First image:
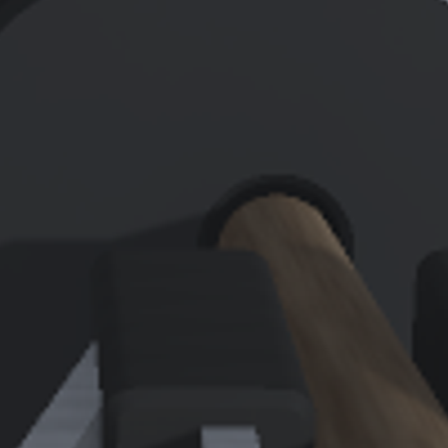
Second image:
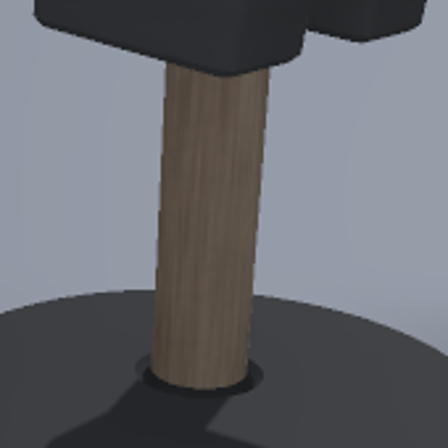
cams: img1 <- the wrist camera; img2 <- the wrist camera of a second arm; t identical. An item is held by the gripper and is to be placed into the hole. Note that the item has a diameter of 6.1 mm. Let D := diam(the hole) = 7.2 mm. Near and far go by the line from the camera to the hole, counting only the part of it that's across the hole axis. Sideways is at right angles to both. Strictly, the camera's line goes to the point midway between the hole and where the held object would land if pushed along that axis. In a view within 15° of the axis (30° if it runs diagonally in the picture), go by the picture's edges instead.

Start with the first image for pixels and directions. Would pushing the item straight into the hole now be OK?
Yes. It's lined up and straight, so push it straight in.
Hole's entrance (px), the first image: (275, 251)
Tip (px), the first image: (275, 252)
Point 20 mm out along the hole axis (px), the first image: (330, 362)
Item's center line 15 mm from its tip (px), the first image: (314, 331)
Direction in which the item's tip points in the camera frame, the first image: [0.00, -0.16, 0.99]
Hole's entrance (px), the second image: (198, 371)
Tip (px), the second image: (198, 369)
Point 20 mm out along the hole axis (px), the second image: (218, 58)
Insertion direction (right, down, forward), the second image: [0.01, 0.92, 0.40]
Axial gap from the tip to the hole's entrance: 0.2 mm
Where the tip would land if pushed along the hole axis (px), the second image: (198, 371)
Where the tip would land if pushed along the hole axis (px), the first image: (275, 251)
